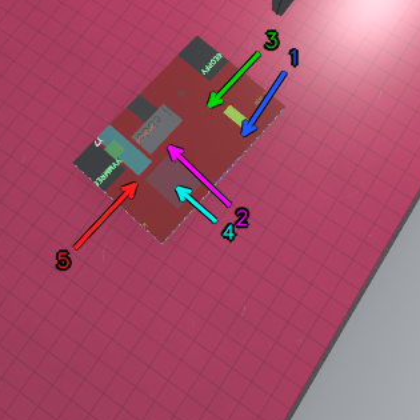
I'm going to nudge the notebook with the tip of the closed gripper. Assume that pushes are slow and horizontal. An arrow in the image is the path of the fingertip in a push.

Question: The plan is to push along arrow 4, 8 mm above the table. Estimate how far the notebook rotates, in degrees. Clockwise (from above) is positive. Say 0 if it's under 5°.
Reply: 11
